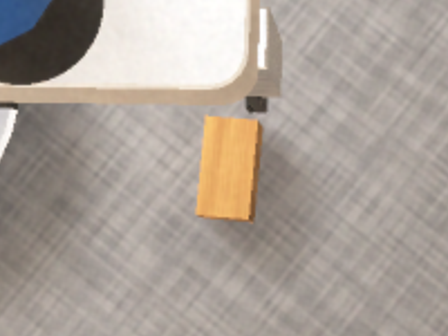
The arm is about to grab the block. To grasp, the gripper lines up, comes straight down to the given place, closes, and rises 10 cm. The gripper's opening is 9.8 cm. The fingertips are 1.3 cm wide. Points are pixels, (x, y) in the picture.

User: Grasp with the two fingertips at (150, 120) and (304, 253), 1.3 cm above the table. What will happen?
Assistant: It's held firmly, and lifts cleanly.
